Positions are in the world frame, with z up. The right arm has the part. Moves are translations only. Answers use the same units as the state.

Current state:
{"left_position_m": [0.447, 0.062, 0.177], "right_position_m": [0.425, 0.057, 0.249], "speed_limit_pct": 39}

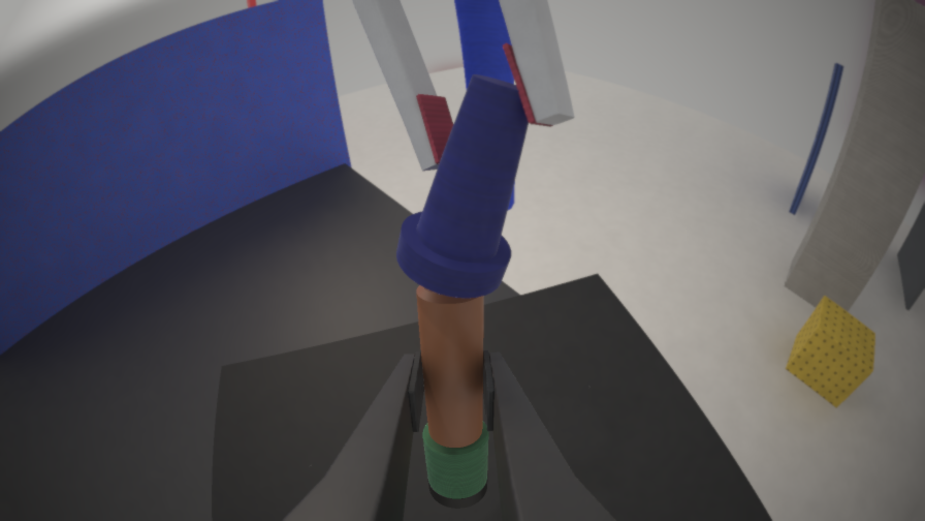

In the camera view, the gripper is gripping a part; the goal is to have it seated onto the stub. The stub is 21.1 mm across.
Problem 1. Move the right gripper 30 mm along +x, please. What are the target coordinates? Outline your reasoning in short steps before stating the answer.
Now at [0.425, 0.057, 0.249]
Move by [0.030, 0.000, 0.000]
x: 0.425 + 0.030 = 0.455
y: 0.057 + 0.000 = 0.057
z: 0.249 + 0.000 = 0.249
Answer: [0.455, 0.057, 0.249]
